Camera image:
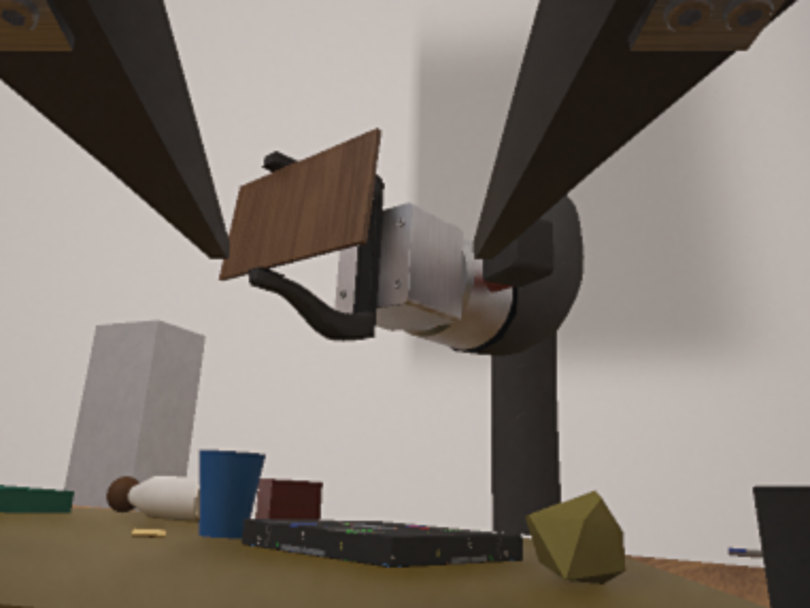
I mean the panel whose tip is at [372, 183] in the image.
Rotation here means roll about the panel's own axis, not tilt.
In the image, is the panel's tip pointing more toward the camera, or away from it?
toward

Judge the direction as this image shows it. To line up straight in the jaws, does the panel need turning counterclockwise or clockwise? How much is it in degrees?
5° counterclockwise

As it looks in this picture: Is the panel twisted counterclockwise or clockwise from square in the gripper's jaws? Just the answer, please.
clockwise
